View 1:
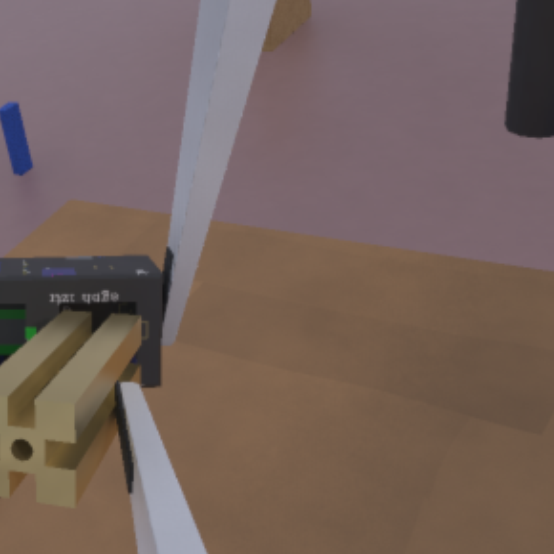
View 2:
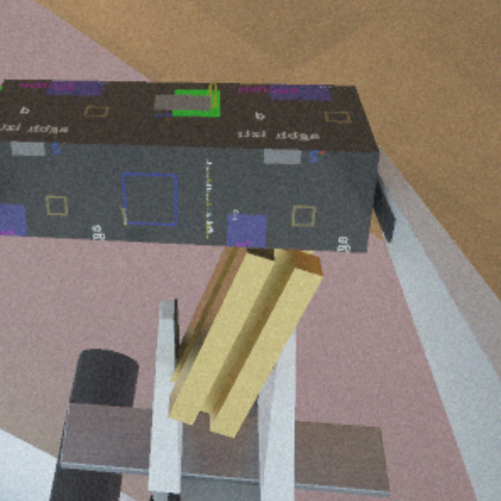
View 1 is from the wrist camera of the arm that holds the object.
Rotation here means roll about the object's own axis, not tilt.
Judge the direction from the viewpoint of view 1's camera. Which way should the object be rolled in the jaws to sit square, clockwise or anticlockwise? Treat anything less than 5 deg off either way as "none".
none

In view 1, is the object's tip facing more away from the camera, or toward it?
Away
